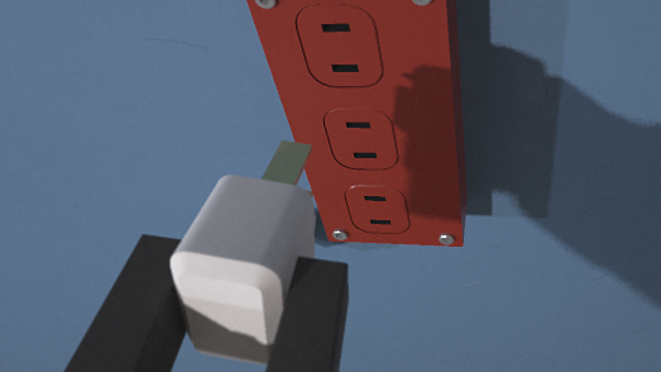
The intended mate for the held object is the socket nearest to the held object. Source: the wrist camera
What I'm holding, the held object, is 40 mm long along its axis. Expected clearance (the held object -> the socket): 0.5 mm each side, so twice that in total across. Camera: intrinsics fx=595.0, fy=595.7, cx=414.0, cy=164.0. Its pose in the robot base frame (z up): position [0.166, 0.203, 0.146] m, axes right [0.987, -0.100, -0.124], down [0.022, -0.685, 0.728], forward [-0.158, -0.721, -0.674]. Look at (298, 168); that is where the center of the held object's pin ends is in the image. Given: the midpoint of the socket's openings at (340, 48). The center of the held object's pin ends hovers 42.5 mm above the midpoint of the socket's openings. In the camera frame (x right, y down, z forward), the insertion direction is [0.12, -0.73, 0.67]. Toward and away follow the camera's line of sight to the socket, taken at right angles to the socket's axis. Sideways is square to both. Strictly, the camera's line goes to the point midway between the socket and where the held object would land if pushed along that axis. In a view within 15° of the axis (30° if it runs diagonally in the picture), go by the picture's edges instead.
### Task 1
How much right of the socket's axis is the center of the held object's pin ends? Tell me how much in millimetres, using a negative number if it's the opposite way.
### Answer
-0.1
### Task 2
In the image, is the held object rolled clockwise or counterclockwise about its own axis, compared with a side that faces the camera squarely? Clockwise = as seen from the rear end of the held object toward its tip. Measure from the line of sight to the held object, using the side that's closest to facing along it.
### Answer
counterclockwise
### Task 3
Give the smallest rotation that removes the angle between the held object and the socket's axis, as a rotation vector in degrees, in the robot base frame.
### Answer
[9, 0, 0]
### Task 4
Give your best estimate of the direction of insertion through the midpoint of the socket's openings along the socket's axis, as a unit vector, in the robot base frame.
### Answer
[0.00, 0.00, -1.00]
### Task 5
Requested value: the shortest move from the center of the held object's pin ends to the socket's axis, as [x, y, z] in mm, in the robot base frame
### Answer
[0.1, -0.2, 0.0]
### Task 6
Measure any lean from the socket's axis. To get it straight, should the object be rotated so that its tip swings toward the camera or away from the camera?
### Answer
Toward the camera
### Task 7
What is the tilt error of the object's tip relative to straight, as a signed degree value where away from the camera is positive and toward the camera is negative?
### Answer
+8°
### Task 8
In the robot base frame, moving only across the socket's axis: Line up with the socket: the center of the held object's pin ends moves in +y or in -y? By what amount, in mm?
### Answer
-y, 0.2 mm
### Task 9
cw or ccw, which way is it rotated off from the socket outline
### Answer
cw
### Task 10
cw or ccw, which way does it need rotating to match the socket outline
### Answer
ccw
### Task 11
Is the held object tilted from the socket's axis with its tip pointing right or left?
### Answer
right
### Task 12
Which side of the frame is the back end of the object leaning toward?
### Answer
Left
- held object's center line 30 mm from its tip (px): (247, 276)
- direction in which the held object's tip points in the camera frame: [0.14, -0.62, 0.77]
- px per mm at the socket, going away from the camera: 3.0
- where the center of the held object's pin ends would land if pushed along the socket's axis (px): (340, 48)
